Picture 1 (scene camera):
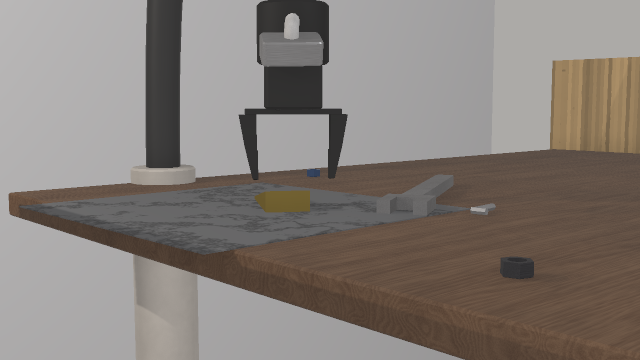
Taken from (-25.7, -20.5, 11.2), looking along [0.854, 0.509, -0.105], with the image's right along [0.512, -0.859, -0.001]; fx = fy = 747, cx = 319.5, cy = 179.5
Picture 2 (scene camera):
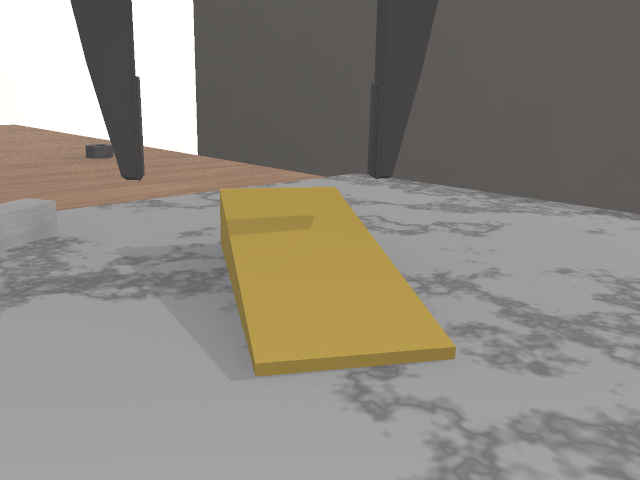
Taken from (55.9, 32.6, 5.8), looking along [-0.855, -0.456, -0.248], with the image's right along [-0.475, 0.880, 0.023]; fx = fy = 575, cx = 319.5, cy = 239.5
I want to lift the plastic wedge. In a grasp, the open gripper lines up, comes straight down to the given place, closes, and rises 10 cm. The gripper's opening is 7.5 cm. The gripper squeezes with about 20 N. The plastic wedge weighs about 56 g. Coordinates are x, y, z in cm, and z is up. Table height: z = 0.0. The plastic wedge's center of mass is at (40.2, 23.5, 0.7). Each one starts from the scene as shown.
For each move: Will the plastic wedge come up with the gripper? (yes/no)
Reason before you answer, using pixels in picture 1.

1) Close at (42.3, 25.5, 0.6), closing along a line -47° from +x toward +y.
Open fingertips: (243, 198) and (310, 196)
Their height above the table: 0.6 cm
Way in: clear.
The fingers overlap it by 0.5 cm from their tips.
Width at the pads: 4.5 cm
Once gripped, the pads press on it head-on.
Weight: about 56 g
Center of mass: (282, 199), 3.0 cm horizontally from the middle of where it's gripped
The pads can hold that.
Answer: yes

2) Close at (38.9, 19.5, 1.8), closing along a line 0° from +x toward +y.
Open fingertips: (287, 197) and (325, 190)
Their height above the table: 1.8 cm
Way in: clear.
The fingers overlap it by 0.4 cm from their tips.
They meet a corner or a slope.
That's too steep for friction to hold.
Answer: no

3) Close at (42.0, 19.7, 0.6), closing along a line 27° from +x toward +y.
Open fingertips: (319, 206) and (323, 196)
Their height above the table: 0.6 cm
Way in: clear.
Between the pads: nothing. They close 0.4 cm to the side of it.
Answer: no

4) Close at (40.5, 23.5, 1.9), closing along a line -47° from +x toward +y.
Open fingertips: (248, 189) and (317, 187)
Their height above the table: 1.9 cm
Way in: clear.
Between the pads: nothing. They close 0.4 cm short of it.
Answer: no

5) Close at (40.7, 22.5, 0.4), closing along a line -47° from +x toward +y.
Open fingertips: (257, 204) and (327, 201)
Their height above the table: 0.4 cm
Way in: clear.
The fingers overlap it by 1.2 cm from their tips.
Width at the pads: 4.5 cm
Once gripped, the pads press on it head-on.
Weight: about 56 g
Center of mass: (282, 199), 0.3 cm horizontally from the middle of where it's gripped
The pads can hold that.
Answer: yes
